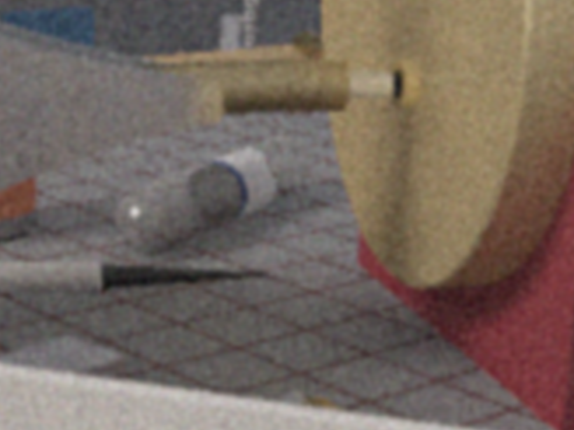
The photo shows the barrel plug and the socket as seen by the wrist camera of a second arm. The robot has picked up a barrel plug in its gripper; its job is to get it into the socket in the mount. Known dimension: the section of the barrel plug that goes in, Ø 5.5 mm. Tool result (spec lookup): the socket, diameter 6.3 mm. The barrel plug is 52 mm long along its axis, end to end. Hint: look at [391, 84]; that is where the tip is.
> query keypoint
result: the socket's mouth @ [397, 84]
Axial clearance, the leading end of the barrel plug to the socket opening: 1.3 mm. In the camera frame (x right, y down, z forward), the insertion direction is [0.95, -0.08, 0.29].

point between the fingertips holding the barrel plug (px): [213, 93]
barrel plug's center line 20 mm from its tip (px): [299, 86]
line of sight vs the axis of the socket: 69°
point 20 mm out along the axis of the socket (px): [305, 86]
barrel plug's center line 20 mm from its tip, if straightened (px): [299, 86]
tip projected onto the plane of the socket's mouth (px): [397, 84]
